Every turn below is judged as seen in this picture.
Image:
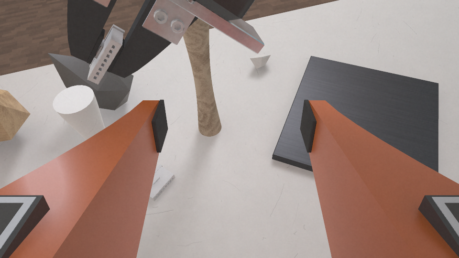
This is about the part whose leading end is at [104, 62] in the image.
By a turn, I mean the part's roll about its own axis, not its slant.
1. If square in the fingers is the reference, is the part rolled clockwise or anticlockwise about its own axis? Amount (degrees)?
3 degrees clockwise
